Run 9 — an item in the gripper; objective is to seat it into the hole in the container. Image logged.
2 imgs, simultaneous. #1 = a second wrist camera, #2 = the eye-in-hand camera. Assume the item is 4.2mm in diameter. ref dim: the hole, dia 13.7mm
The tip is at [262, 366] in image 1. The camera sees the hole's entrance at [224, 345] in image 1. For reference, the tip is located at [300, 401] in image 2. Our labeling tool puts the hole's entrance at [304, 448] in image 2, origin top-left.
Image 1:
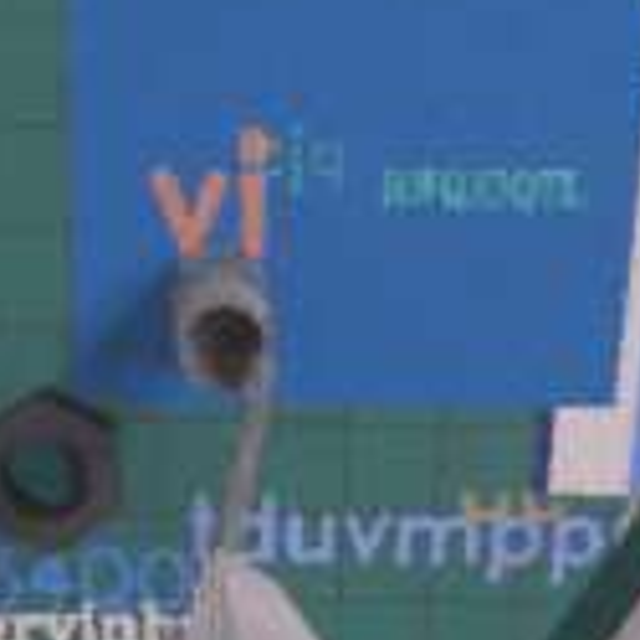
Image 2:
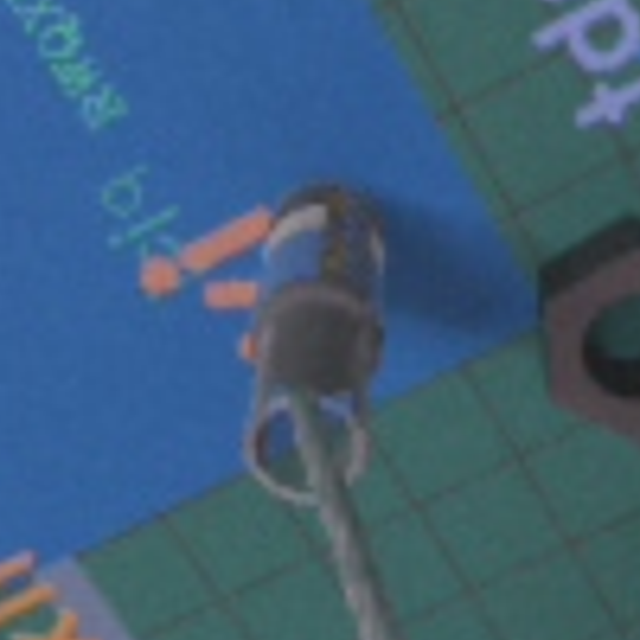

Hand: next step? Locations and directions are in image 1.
Tilt the item's tail end 6.1° right and 9.8° toward the top of the picture, pivoting on its tip. Move the item 6.6 mm left and 3.3 mm toward the top of the picture. Then slide it straight in.
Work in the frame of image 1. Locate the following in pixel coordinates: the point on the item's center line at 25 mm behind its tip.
[251, 419]
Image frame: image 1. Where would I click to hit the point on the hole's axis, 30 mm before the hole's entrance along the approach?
[227, 376]
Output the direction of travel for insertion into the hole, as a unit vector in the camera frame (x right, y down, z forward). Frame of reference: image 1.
[0.02, -0.34, 0.94]
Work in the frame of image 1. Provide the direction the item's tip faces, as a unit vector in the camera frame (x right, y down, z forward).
[0.12, -0.50, 0.86]
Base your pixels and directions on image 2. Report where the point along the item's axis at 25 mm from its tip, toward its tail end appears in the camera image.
[332, 492]
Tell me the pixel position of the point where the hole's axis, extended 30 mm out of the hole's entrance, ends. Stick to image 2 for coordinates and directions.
[292, 564]
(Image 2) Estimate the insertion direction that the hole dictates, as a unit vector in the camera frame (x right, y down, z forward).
[0.01, -0.43, 0.90]
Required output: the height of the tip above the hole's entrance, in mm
0.6 mm
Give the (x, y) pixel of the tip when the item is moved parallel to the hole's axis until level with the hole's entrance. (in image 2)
[301, 399]
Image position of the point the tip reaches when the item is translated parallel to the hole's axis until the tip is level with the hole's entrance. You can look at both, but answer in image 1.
[262, 365]
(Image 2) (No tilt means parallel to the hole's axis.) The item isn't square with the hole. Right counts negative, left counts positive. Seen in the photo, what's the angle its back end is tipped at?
-11.5°
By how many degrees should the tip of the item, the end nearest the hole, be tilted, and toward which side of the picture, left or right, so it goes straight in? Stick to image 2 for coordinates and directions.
11.5° to the right
